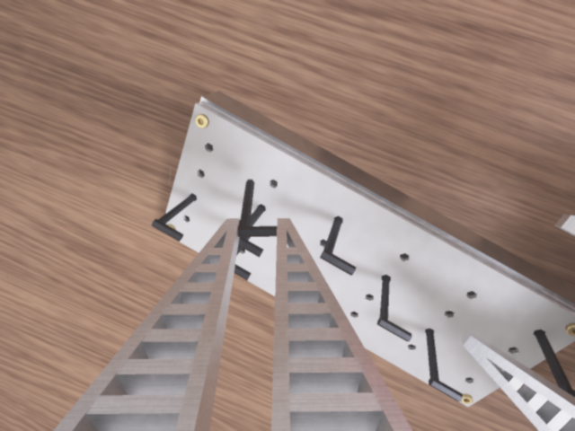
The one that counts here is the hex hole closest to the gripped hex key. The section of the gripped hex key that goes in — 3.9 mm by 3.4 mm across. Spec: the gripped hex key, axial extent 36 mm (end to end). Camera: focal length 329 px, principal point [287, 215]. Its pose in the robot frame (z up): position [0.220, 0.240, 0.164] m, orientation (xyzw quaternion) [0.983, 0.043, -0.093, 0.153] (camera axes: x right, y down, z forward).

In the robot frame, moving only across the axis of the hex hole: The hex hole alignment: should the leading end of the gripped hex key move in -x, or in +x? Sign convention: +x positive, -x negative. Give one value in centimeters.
0.74
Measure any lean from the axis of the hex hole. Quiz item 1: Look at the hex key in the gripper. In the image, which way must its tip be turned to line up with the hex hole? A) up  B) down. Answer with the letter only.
B
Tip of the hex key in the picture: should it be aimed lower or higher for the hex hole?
lower
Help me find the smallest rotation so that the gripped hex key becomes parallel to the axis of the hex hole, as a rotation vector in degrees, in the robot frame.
[-8, -17, -4]
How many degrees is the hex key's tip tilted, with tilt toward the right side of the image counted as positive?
-18°
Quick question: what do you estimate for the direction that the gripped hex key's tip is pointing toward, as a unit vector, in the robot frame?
[-0.22, 0.32, -0.92]
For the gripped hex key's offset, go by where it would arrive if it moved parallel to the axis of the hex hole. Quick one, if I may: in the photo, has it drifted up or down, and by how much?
Up, 3.6 mm
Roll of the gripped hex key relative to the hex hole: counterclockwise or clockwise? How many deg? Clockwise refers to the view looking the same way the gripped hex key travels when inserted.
Hard to tell from this view: probably between 2 degrees counterclockwise and 32 degrees counterclockwise. I'd look again from closer, or from another side.
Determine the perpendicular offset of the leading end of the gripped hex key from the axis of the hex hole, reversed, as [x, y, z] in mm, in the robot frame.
[7.4, -3.5, 0.0]
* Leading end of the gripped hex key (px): [250, 182]
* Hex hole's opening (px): [273, 183]
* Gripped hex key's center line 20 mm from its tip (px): [246, 209]
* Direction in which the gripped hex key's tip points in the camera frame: [-0.02, -0.60, 0.80]
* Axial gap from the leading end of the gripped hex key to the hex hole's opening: 0.91 cm
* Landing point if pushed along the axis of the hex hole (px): [257, 174]
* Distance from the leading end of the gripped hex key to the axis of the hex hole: 0.82 cm
